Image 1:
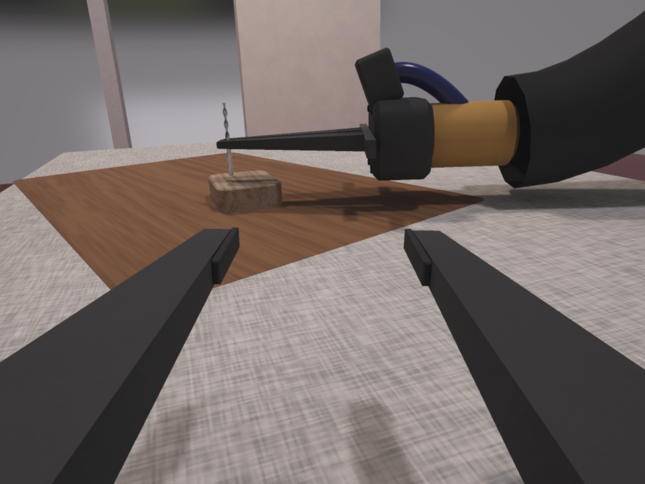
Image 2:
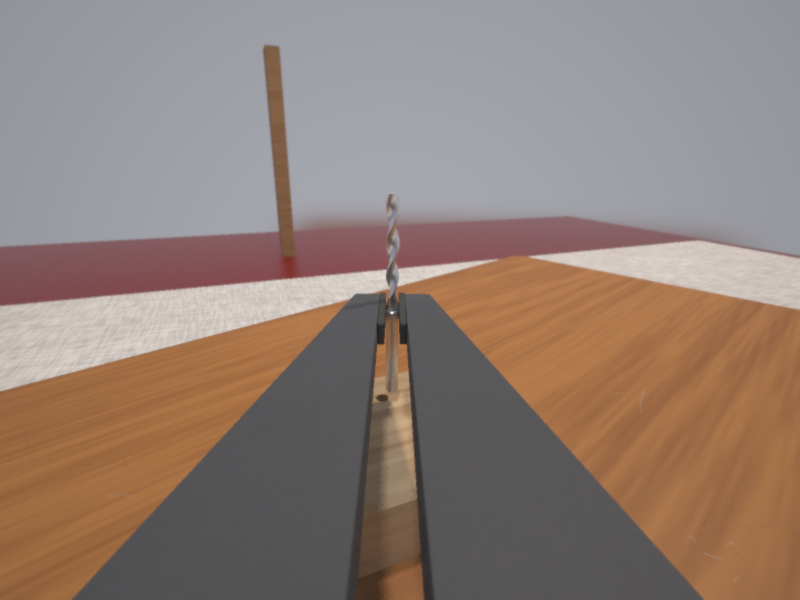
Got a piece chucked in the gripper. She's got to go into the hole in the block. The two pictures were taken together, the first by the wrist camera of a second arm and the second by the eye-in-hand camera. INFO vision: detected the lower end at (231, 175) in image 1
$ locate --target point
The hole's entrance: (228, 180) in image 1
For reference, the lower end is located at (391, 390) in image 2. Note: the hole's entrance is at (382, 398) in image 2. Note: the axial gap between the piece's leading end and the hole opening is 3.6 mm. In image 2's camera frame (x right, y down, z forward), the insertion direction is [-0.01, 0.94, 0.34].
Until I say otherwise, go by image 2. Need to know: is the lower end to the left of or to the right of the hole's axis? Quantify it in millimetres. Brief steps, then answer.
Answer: Lower end at (391, 390), hole at (382, 398)
Gap along the axis ≈ 3.6 mm
Pushed straight in, it lands at (391, 401)
Its miss has a component of 9.3 px to the right
Scale that way ≈ 3.6 px/mm
Offset = 9.3 / 3.6 = 2.6 mm
Answer: 2.6 mm right
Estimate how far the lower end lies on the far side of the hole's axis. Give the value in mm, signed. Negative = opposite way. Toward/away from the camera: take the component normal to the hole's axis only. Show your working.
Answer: Image 2: lower end at (391, 390), hole at (382, 398)
Image 1: lower end at (231, 175), hole at (228, 180)
Let g be the gap along the axis, d the offset away from image 2's camera, and s the offset to the right in image 2
s ≈ 2.6 mm
In image 2 it looks 2.1 mm out along the axis: 0.84 g + 0.54 d - 0.01 s = 2.1
In image 1 it looks 2.3 mm across the axis (right is positive): -0.97 d + 0.24 s = 2.3
Solving: g = 3.6 mm, d = -1.7 mm
Answer: -1.7
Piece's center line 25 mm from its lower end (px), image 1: (227, 141)
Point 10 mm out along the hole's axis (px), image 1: (227, 167)
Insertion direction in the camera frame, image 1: [0.03, 0.94, 0.33]
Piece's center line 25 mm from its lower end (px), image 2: (392, 303)
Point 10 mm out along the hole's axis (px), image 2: (382, 366)
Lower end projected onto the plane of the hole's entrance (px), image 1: (231, 179)
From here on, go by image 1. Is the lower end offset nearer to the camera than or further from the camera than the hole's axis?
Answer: Further
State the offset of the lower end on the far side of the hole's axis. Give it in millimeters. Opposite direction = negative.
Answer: 2.1
